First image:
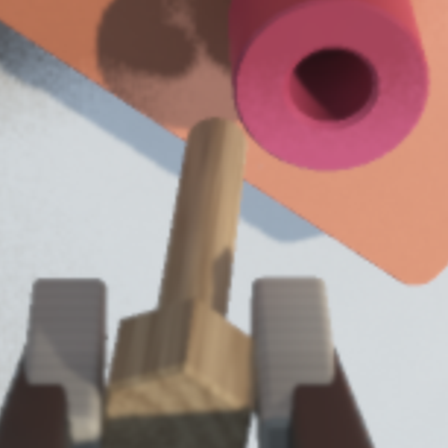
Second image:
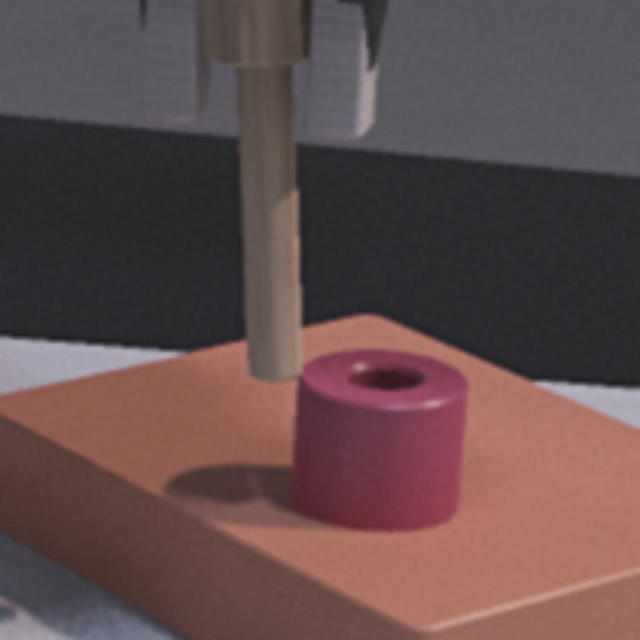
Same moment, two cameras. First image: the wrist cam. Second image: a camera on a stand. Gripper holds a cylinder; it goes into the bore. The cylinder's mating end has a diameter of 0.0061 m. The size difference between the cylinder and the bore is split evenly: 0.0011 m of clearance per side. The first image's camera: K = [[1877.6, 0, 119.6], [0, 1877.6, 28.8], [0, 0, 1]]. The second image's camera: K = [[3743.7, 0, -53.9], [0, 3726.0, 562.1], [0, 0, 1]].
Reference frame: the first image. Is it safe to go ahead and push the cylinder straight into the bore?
Not yet. Swing the cylinder's rear end 5° right, pivoting on its tip. Move the cylinder 12 mm right and 4 mm closer to the camera. Then slide it straight in.
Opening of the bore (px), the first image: x=331, y=88
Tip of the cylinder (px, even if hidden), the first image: x=217, y=141
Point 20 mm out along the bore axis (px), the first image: x=348, y=195
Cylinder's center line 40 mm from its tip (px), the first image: x=181, y=382
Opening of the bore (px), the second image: x=383, y=376
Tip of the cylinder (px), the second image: x=275, y=376
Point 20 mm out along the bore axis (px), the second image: x=395, y=207
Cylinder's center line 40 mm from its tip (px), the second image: x=263, y=28
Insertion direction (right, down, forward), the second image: [-0.02, 0.92, 0.39]
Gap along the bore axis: 0 mm
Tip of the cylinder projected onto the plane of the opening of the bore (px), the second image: x=275, y=379
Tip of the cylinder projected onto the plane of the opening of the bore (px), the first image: x=217, y=139
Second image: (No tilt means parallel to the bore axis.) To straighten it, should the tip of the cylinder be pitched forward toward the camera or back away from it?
The tip should be pitched back away from the camera.
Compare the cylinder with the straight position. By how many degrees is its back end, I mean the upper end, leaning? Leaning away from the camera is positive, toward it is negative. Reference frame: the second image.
+2°
